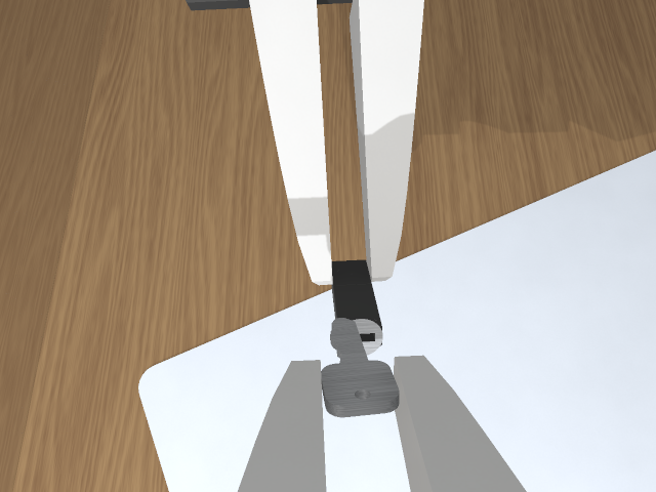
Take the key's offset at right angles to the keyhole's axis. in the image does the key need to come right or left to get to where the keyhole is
right
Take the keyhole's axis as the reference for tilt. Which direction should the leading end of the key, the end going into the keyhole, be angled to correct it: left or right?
right
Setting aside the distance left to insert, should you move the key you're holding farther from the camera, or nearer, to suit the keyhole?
Farther
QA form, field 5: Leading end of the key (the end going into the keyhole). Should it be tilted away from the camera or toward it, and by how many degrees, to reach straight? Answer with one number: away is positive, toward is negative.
-5°
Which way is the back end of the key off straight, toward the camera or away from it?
Toward the camera, by 5°.
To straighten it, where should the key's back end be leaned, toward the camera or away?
It should be leaned away from the camera.
